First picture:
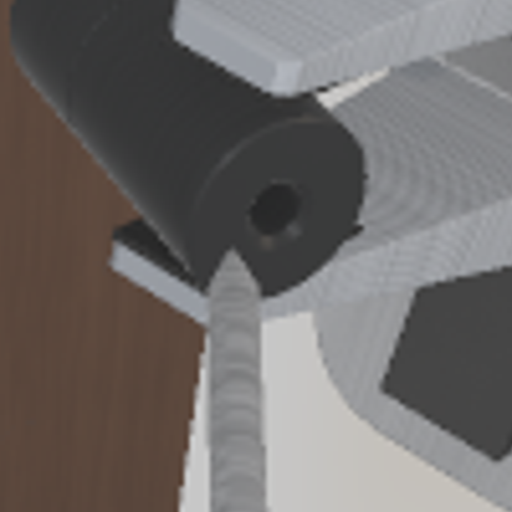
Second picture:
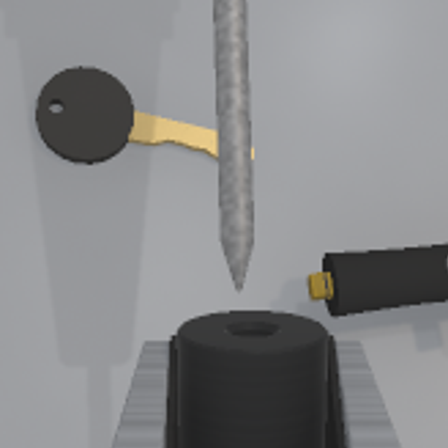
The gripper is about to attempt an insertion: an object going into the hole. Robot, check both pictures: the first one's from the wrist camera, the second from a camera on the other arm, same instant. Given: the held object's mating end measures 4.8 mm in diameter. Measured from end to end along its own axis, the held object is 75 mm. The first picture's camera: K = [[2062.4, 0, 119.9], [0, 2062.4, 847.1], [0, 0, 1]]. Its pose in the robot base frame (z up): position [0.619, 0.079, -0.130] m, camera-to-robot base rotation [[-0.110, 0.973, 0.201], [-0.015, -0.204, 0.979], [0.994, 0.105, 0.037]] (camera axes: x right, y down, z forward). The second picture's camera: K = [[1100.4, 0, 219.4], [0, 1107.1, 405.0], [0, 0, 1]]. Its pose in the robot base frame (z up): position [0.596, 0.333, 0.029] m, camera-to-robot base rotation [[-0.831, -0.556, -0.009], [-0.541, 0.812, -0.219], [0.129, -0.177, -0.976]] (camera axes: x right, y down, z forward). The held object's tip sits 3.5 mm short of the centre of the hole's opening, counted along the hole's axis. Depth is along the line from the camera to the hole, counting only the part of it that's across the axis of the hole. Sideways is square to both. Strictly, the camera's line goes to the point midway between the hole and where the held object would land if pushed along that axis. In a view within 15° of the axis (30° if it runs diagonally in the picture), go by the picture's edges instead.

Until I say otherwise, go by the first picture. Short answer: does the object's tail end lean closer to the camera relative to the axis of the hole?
yes

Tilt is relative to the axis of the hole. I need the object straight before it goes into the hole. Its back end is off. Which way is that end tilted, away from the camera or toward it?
Toward the camera.

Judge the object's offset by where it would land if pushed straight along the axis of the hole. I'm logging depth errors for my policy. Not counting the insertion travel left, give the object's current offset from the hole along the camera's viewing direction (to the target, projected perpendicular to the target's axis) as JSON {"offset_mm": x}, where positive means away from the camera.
{"offset_mm": -4}

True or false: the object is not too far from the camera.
True

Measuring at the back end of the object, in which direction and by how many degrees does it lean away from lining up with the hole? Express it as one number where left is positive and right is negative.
+18.7°
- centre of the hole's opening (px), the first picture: (279, 214)
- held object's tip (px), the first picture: (232, 252)
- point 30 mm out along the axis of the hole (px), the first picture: (440, 393)
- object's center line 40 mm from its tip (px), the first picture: (238, 507)
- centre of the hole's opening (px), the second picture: (252, 328)
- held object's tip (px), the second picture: (239, 291)
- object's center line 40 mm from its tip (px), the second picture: (230, 20)
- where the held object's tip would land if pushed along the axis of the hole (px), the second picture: (238, 315)
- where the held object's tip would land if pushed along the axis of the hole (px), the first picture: (215, 233)

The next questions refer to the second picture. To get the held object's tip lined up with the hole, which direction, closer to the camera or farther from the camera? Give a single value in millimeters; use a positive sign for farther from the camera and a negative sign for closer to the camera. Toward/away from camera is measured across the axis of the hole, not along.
-7

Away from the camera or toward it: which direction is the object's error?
Away from the camera.
